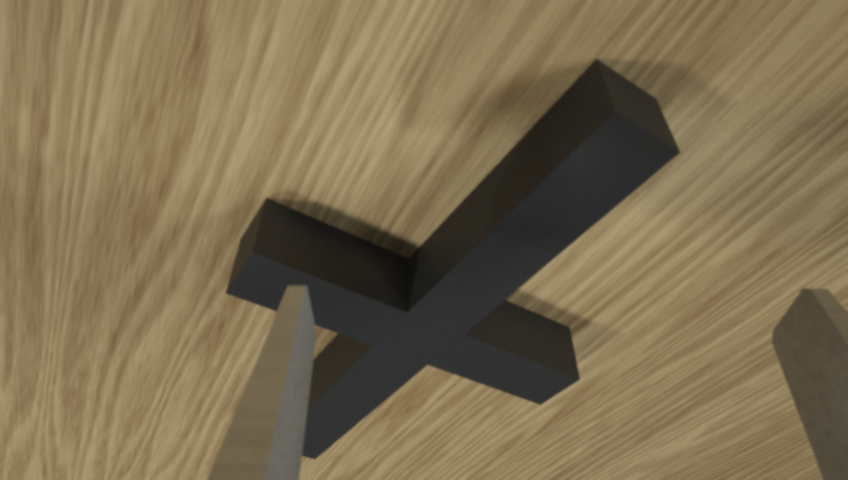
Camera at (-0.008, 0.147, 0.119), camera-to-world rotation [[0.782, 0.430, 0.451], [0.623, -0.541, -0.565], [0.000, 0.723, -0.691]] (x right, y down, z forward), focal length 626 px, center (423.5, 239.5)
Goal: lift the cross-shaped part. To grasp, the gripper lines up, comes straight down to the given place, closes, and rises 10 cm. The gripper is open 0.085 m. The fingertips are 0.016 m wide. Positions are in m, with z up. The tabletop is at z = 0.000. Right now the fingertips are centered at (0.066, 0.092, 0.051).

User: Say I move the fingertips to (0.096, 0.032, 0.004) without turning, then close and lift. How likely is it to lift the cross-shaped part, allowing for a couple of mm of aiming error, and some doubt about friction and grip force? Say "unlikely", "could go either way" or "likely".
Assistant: likely

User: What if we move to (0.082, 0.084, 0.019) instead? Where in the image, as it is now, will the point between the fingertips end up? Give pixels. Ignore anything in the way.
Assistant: (555, 242)

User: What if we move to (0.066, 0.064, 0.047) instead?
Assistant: (448, 356)

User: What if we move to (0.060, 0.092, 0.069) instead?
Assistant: (542, 390)

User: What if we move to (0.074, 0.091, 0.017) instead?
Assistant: (552, 204)
